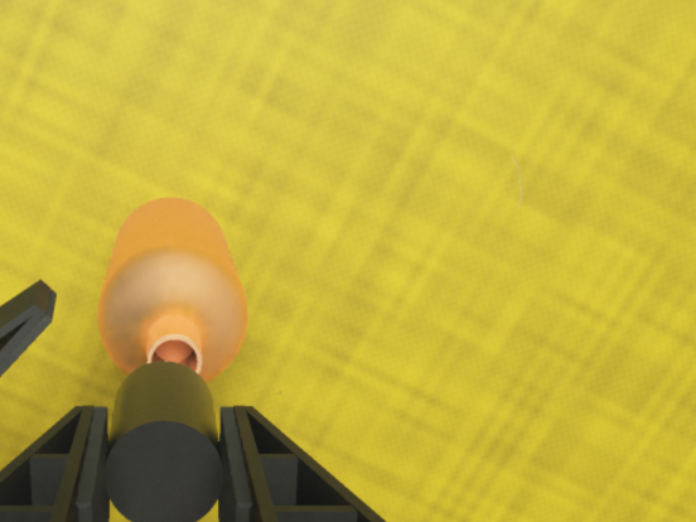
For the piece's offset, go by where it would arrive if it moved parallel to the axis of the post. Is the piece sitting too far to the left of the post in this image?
Yes
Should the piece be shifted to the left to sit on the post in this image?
No
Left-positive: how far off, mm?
2.0 mm
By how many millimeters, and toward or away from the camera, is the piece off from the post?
0.6 mm away from the camera.
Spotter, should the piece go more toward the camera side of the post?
Yes
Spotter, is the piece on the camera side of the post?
No
